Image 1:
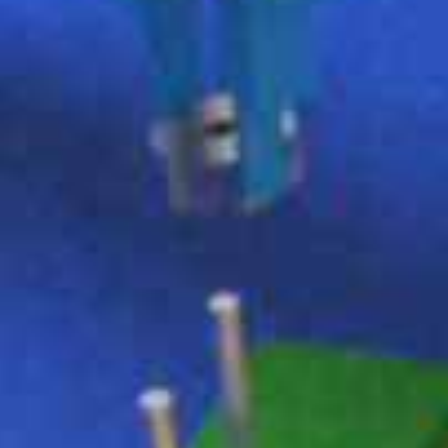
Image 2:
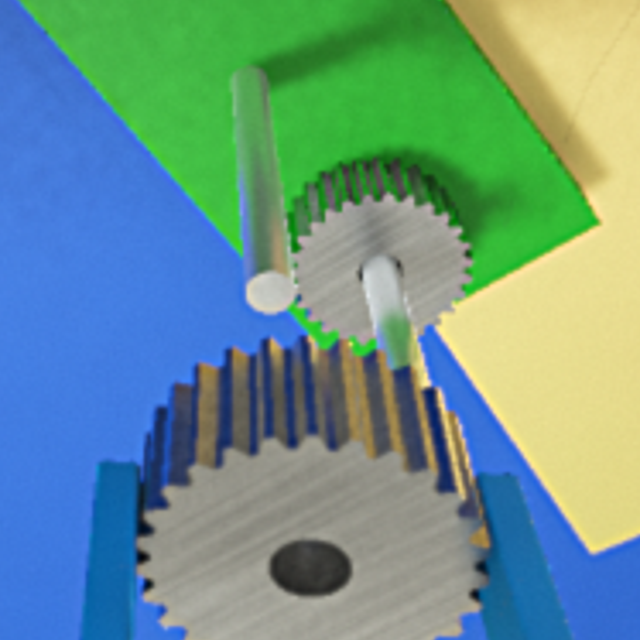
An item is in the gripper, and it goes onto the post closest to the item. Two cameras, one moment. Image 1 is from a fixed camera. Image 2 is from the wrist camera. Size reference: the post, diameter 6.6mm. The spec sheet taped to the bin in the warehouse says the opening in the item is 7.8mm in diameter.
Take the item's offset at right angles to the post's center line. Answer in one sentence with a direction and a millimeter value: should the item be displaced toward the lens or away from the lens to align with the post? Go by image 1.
It should be displaced 1.1 mm toward the lens.
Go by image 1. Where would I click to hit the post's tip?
(224, 302)
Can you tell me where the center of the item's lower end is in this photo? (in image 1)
(230, 177)
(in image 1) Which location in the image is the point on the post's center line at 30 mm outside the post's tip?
(211, 192)
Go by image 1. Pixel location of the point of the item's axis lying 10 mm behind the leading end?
(224, 139)
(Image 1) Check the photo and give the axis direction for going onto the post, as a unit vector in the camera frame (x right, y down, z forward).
[0.03, 0.84, 0.54]
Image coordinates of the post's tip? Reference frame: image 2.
(270, 292)
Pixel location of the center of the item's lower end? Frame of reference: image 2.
(303, 459)
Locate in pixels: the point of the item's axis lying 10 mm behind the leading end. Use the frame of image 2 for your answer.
(308, 543)
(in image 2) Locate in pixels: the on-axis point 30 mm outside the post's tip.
(289, 473)
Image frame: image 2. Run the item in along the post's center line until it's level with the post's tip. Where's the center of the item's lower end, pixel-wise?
(280, 264)
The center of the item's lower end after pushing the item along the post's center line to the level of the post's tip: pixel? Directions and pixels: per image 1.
(243, 297)
